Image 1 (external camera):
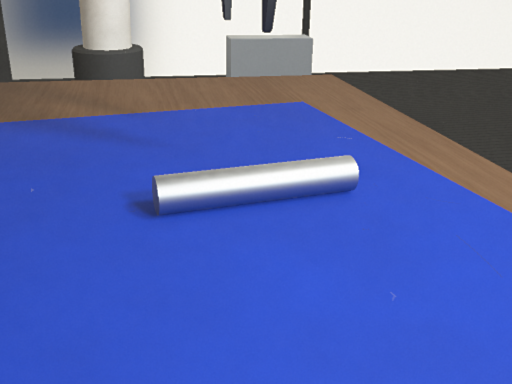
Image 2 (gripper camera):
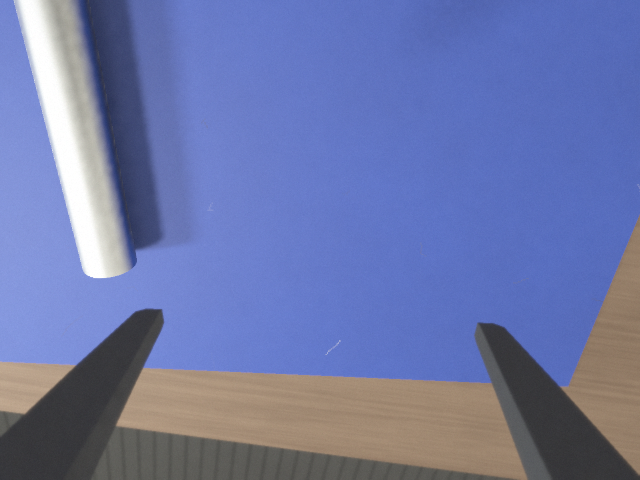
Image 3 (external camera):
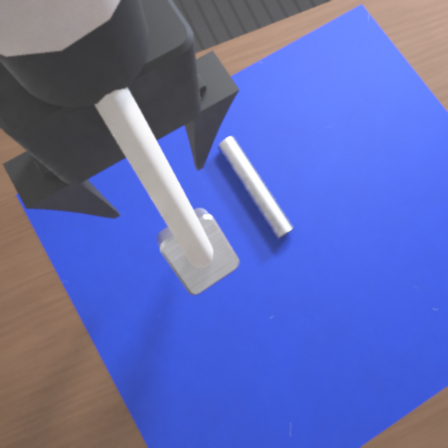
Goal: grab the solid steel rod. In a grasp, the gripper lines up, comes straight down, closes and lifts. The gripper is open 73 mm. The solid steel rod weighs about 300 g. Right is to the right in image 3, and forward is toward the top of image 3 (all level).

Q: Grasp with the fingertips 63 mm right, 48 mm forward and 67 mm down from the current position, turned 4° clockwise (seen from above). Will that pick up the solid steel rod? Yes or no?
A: No
